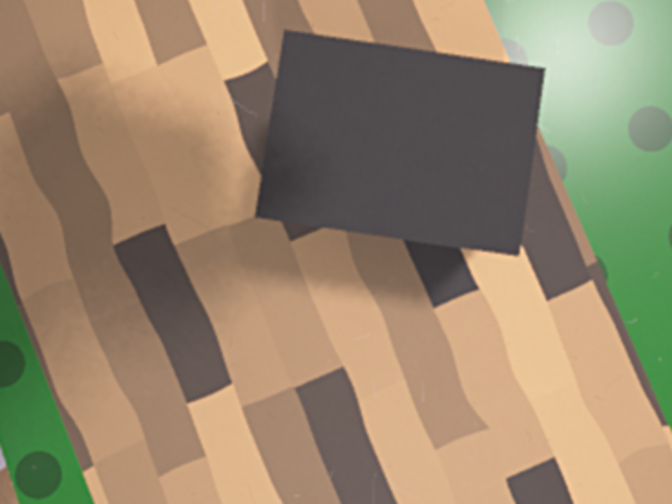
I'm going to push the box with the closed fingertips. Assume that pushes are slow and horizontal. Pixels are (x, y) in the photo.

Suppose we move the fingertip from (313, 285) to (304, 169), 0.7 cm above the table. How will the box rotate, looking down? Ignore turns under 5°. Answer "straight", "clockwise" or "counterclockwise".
clockwise
